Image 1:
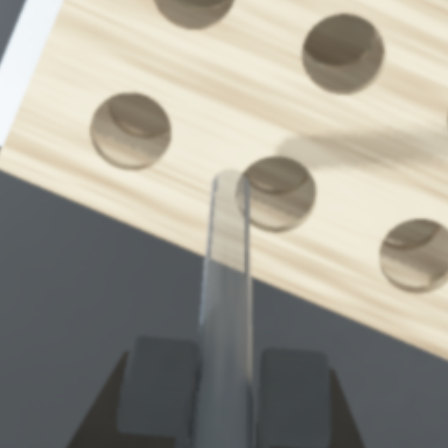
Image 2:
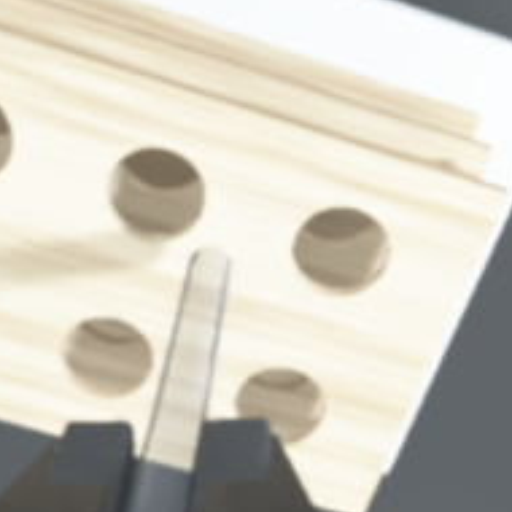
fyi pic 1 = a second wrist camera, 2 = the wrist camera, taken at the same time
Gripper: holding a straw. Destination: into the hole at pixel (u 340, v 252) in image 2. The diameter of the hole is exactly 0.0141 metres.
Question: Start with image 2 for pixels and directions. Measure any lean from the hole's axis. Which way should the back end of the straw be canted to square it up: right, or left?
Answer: It should be canted right.
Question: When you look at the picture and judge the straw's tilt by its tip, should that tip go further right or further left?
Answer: The tip should go further left.
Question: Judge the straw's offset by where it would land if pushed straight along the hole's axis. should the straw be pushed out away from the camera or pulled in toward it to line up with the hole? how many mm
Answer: pushed out away from the camera, 3.3 mm
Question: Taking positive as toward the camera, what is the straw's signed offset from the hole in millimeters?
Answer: +3.3 mm
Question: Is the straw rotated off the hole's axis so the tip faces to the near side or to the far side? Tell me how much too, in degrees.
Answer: Far side, 3°
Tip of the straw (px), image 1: (230, 186)
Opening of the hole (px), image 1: (130, 131)
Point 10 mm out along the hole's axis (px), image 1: (121, 152)
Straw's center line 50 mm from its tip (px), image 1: (223, 396)
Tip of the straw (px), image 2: (210, 266)
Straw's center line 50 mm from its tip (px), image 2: (169, 461)
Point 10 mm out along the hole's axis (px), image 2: (343, 284)
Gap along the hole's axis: 11.3 mm
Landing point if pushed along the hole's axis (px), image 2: (213, 230)
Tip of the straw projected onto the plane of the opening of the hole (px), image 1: (233, 161)
